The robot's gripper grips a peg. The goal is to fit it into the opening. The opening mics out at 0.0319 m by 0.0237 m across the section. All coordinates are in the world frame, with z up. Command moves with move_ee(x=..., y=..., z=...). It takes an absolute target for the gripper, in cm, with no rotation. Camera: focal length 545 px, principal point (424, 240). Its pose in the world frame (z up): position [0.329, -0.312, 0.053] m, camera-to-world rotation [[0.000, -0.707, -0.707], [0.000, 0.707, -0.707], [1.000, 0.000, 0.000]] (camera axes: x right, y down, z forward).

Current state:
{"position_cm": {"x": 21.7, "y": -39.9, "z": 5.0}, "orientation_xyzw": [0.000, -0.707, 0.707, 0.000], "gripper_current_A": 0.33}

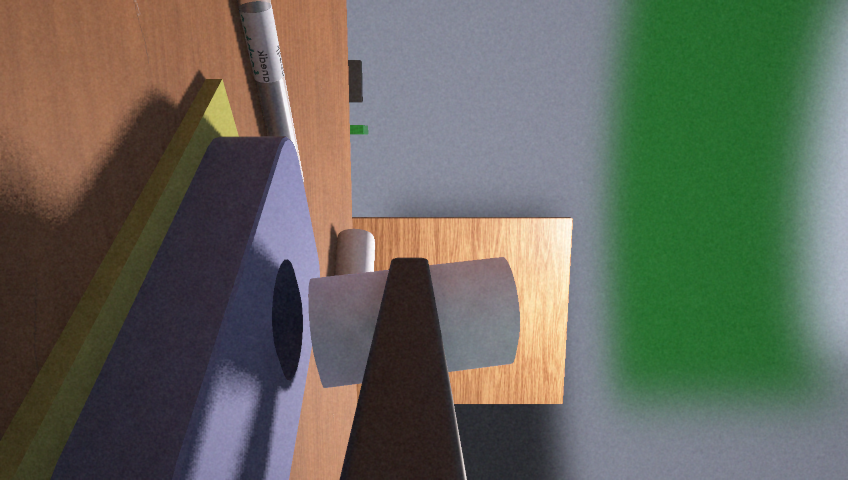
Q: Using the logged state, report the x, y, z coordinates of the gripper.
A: {"x": 21.7, "y": -39.9, "z": 5.0}

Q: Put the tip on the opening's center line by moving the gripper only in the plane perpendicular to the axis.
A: move_ee(x=22.3, y=-39.9, z=5.0)

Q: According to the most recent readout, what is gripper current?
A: 0.33 A
